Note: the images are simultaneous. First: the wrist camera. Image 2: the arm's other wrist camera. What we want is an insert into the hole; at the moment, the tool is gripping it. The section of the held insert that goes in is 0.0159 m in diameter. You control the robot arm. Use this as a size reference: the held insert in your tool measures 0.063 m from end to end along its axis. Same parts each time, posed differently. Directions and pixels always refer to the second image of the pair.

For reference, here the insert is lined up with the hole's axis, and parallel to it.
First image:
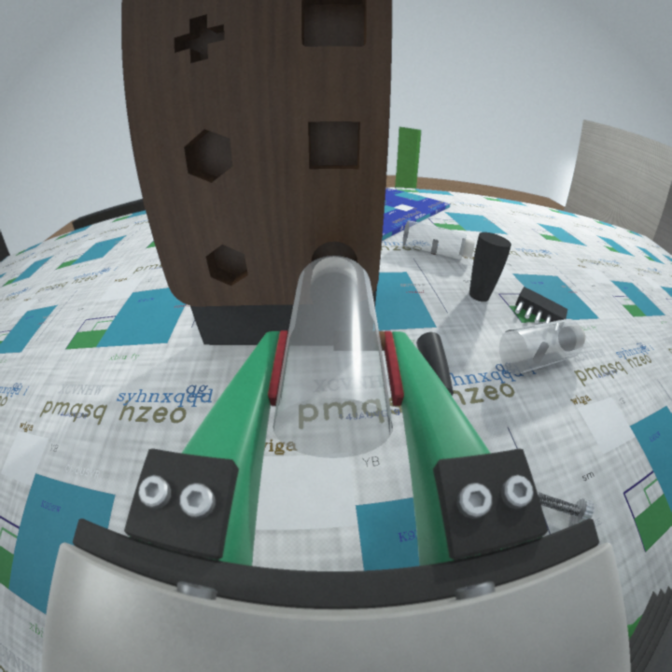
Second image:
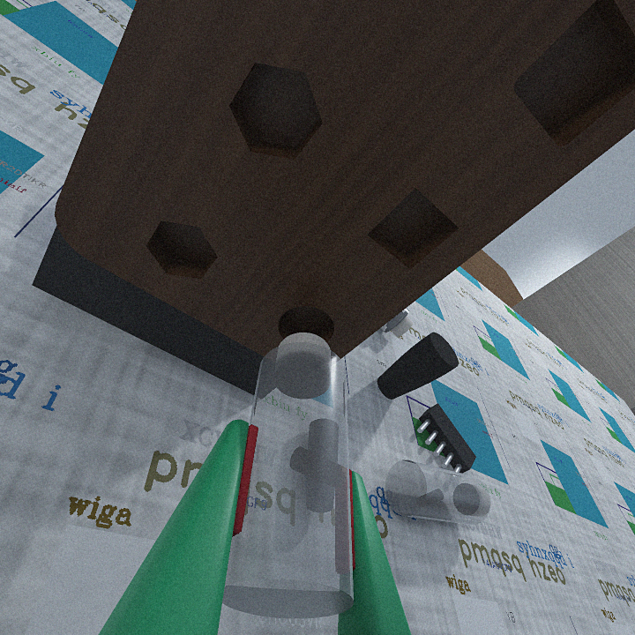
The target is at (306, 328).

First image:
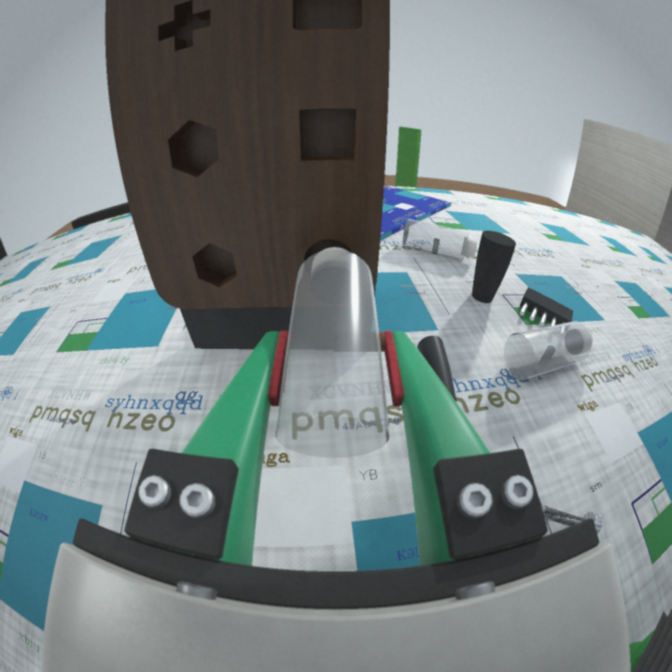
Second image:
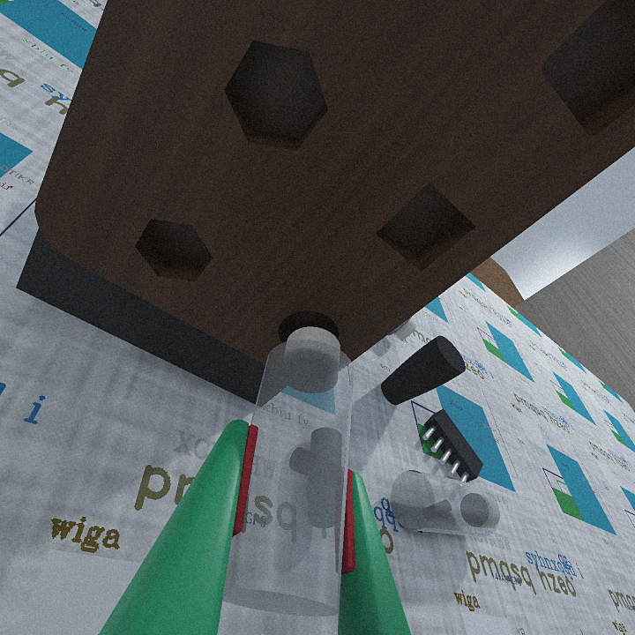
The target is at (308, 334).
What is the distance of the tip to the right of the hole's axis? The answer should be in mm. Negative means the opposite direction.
+2
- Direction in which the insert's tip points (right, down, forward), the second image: [0.11, -0.72, 0.69]

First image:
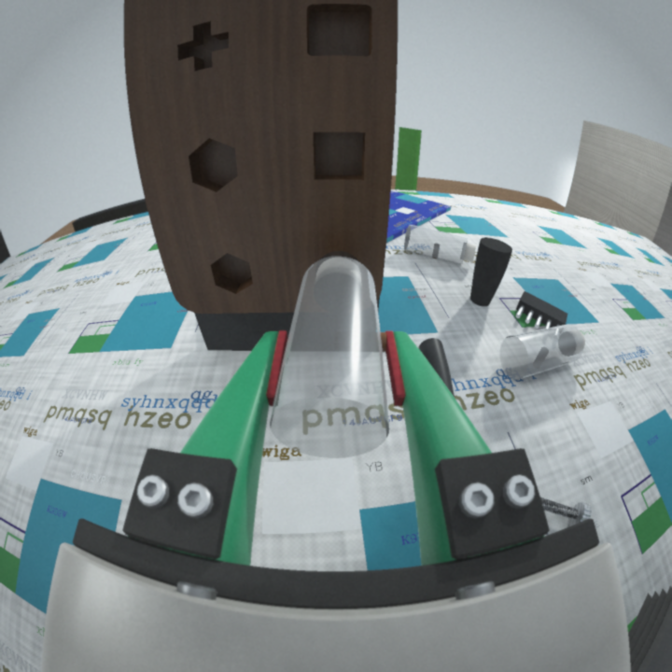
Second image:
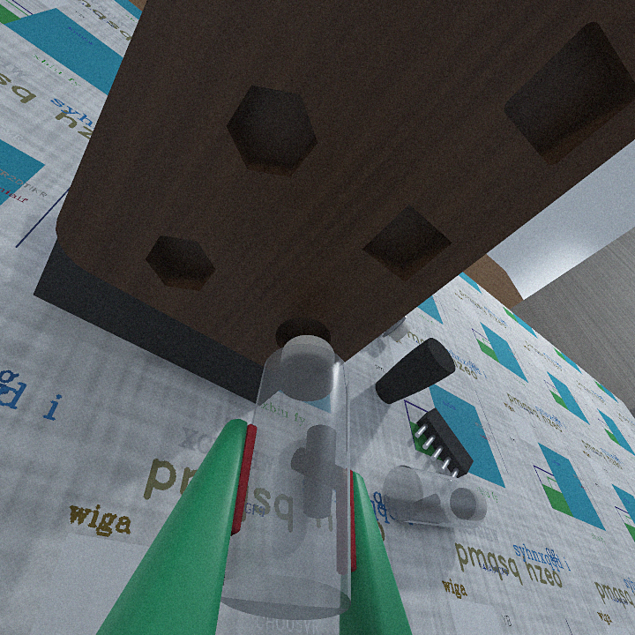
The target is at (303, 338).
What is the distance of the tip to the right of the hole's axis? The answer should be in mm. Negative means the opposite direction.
+2
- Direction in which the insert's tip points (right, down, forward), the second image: [0.06, -0.63, 0.77]

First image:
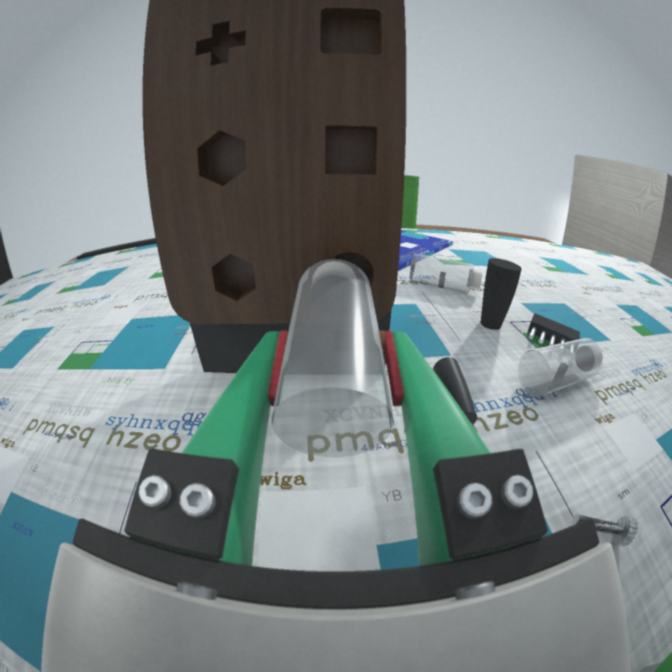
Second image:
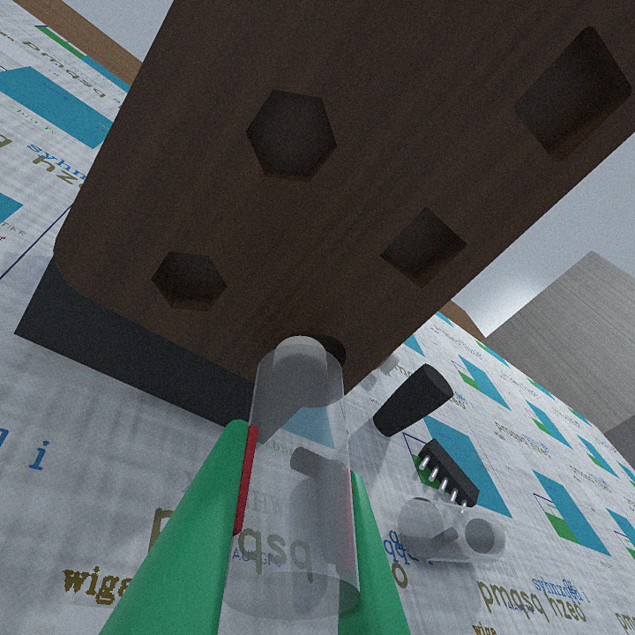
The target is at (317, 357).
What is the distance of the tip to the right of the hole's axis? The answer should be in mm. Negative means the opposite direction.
-5
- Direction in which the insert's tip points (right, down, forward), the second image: [-0.01, -0.61, 0.79]

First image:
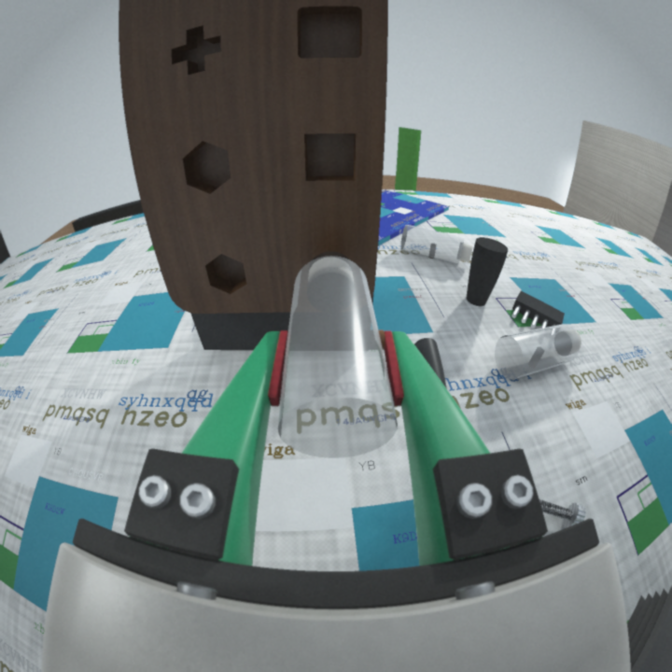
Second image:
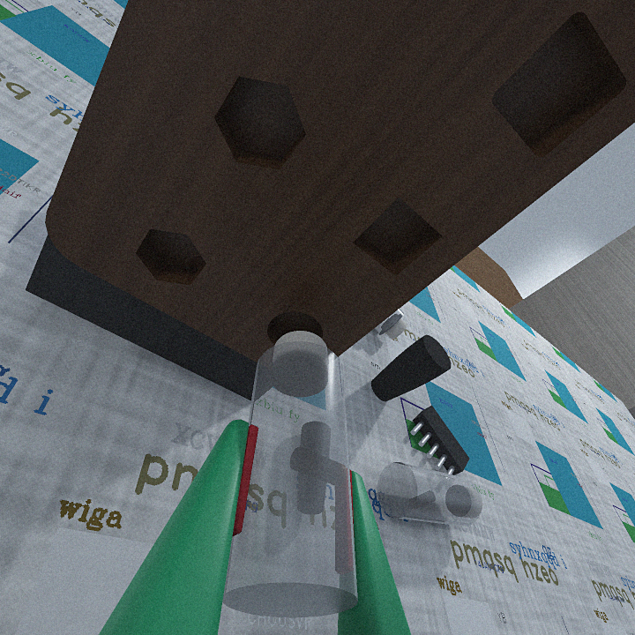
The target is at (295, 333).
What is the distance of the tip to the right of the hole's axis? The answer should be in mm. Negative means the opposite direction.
+2
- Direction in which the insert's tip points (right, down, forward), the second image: [0.00, -0.67, 0.74]

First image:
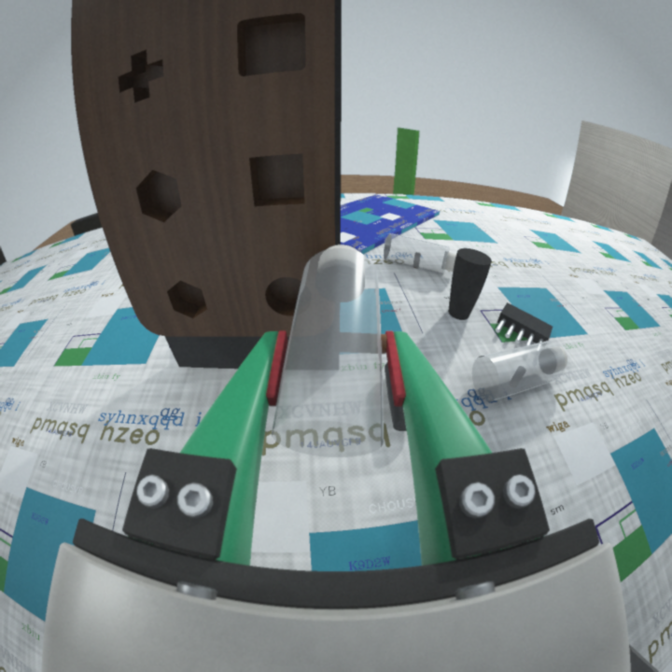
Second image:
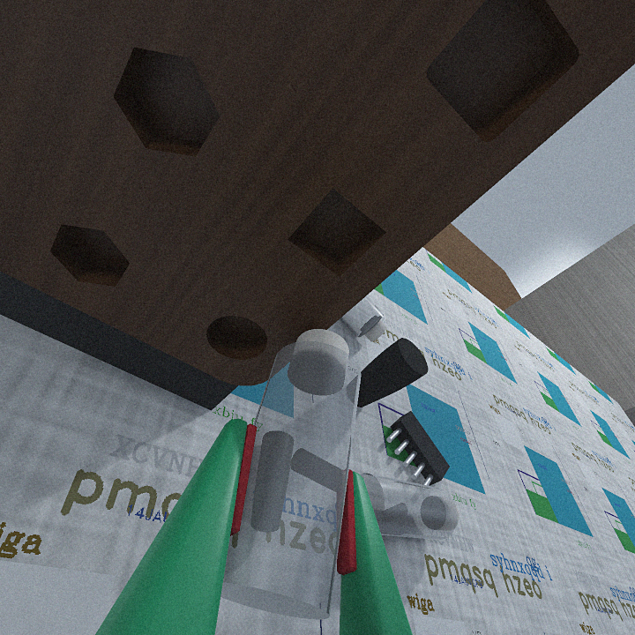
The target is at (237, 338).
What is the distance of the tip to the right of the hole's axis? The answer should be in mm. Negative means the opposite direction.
+25
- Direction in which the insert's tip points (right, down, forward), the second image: [0.18, -0.70, 0.69]
